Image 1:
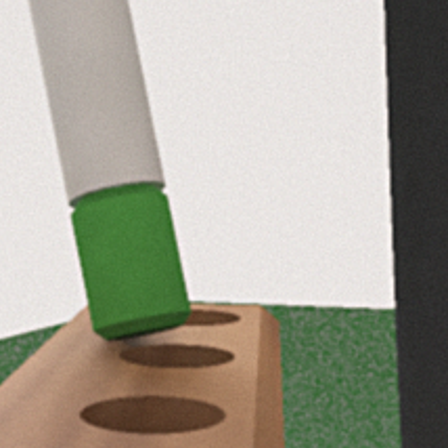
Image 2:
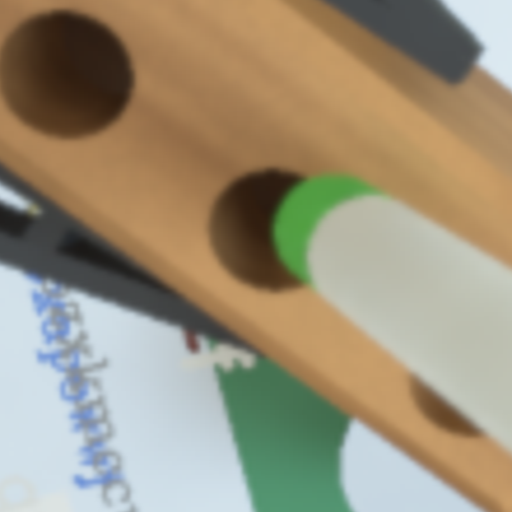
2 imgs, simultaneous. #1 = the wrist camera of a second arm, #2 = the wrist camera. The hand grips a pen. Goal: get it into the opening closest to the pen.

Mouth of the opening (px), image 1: (177, 355)
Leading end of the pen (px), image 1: (144, 333)
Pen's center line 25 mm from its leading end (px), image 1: (90, 60)
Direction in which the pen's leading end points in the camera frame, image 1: [0.20, 0.98, -0.04]
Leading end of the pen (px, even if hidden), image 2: (331, 228)
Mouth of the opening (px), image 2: (274, 230)
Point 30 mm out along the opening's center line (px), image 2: (212, 322)
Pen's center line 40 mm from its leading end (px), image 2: (474, 329)
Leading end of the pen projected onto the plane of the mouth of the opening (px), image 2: (333, 225)
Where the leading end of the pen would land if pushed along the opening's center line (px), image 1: (144, 347)
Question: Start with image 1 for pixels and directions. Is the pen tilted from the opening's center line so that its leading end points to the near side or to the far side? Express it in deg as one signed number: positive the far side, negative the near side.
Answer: -15
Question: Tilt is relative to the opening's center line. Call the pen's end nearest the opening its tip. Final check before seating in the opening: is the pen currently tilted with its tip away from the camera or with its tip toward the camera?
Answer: It is tilted with its tip 15° toward the camera.
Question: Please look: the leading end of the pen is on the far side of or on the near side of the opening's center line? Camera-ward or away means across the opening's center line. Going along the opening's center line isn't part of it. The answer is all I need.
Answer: Far side
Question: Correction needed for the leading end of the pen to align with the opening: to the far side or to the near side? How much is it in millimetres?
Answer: Near side, 3 mm
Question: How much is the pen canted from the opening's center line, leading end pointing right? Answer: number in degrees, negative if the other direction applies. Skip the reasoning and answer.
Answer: +12
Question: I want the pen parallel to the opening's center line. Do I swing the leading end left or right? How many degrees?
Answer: Left, 12°
